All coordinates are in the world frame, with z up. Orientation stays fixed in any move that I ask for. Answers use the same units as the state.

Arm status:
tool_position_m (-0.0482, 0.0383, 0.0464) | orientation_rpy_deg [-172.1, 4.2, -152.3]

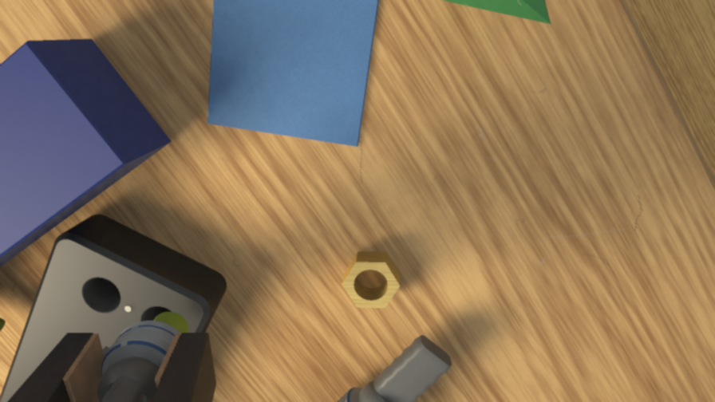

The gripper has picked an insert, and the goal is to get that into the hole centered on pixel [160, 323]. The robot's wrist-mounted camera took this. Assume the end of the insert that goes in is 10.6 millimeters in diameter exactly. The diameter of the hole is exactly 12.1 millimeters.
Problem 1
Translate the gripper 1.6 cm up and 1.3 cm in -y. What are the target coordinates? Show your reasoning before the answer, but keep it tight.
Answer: Now at (-0.0482, 0.0383, 0.0464)
Move by (0.0000, -0.0130, 0.0160)
x: -0.0482 + 0.0000 = -0.0482
y: 0.0383 - 0.0130 = 0.0253
z: 0.0464 + 0.0160 = 0.0624
Answer: (-0.0482, 0.0253, 0.0624)
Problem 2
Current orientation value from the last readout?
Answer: [-172.1, 4.2, -152.3]
